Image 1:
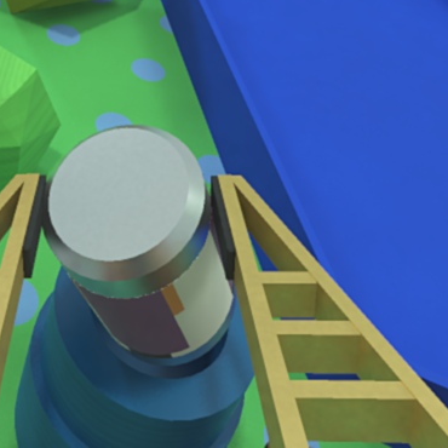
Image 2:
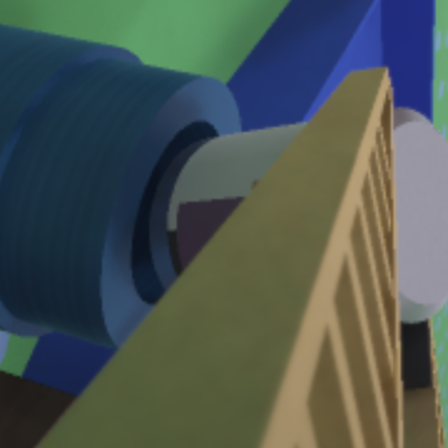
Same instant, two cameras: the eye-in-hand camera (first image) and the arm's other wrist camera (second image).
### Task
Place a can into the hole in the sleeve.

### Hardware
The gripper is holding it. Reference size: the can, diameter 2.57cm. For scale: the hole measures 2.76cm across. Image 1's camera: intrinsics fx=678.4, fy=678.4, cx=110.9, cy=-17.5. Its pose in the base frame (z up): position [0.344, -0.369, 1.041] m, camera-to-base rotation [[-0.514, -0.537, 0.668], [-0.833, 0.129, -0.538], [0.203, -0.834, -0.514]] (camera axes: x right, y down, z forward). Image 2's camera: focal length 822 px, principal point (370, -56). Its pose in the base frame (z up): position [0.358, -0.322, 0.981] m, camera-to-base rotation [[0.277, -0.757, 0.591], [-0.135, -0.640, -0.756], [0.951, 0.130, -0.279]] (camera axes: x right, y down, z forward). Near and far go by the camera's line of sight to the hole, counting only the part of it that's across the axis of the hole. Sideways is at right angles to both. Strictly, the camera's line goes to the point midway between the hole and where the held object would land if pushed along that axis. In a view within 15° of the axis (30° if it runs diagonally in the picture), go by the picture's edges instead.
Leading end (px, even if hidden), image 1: (169, 294)
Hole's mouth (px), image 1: (159, 305)
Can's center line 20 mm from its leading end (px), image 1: (146, 247)
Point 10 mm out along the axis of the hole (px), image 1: (172, 274)
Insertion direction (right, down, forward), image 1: [-0.20, 0.83, 0.51]
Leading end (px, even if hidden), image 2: (210, 225)
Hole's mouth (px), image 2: (182, 210)
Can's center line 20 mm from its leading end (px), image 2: (308, 218)
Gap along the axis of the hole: 5.4 mm
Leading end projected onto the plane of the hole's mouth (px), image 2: (178, 217)
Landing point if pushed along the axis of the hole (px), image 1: (162, 311)
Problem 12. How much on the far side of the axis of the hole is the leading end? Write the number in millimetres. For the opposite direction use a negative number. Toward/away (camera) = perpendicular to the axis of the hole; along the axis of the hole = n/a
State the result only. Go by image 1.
-0.7
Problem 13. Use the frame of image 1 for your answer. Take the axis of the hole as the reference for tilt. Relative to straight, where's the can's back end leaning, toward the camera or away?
It's leaning toward the camera.
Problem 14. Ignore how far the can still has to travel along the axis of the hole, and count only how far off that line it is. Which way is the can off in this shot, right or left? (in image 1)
It's off to the right.
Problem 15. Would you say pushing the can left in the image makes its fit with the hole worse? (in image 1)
No
